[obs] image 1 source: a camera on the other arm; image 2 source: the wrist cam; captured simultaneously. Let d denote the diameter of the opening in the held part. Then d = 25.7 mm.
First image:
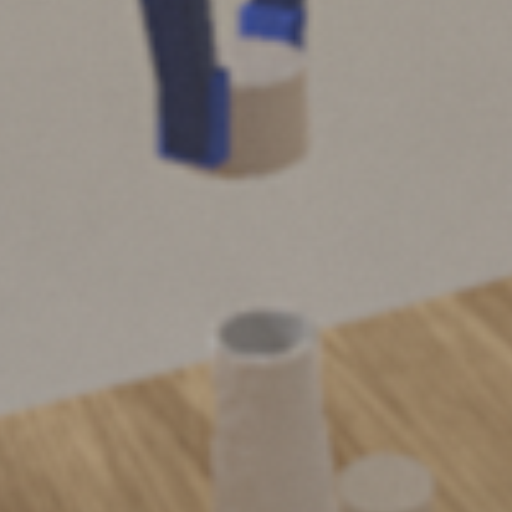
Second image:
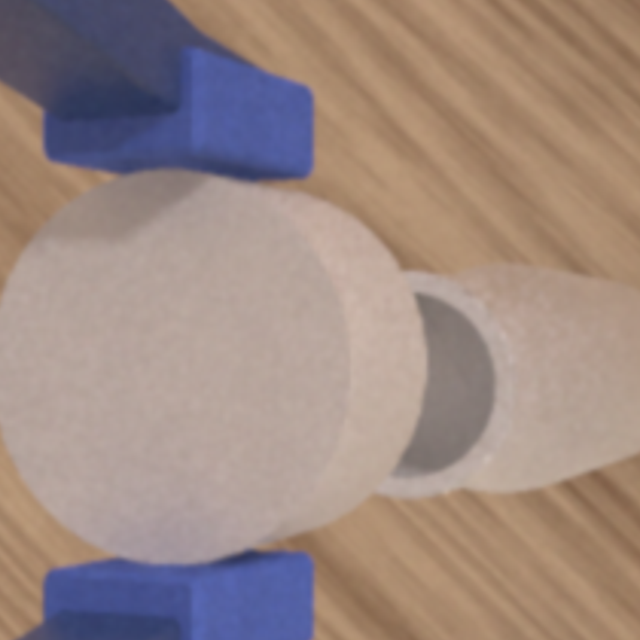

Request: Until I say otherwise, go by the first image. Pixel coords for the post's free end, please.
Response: [263, 331]

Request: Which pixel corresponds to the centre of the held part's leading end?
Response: [239, 148]

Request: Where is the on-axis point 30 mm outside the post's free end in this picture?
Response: [255, 209]

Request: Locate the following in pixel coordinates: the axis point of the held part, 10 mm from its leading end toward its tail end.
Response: [237, 103]

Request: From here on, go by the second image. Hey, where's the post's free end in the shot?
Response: [404, 385]

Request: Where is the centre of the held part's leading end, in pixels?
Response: [260, 362]

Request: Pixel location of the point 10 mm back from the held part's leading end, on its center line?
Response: [211, 365]

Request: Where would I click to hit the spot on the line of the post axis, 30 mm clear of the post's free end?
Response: [309, 392]

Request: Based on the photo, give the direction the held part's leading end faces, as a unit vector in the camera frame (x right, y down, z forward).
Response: [0.35, -0.02, 0.94]

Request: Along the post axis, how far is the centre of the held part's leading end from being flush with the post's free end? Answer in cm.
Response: 4.50 cm

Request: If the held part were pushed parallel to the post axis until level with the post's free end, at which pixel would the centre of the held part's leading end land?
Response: [415, 358]

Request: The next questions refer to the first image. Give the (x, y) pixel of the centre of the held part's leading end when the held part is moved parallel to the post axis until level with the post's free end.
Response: [253, 337]

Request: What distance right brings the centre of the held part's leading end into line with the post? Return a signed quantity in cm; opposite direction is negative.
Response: 0.23

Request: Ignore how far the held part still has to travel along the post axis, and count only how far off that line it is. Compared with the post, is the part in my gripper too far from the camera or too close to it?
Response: It's too close to the camera.

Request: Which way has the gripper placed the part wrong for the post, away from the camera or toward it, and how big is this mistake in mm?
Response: Toward the camera, 2.0 mm.
